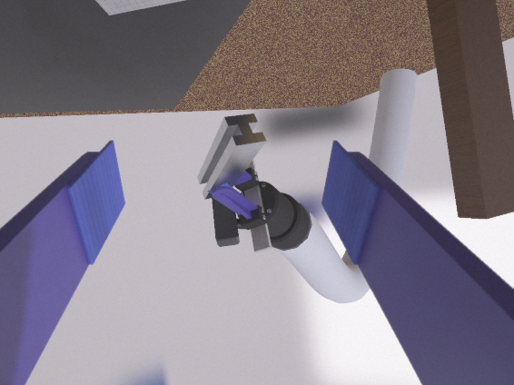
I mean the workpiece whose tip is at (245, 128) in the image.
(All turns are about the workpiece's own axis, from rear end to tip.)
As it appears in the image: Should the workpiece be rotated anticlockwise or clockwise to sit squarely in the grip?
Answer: clockwise
